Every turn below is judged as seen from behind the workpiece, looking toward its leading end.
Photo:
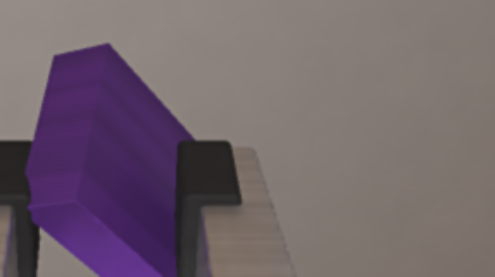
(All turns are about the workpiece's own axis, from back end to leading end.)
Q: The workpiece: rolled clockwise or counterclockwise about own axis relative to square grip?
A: Counterclockwise

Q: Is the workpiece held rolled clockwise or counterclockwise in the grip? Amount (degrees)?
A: 31 deg counterclockwise

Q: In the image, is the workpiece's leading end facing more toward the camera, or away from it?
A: Away
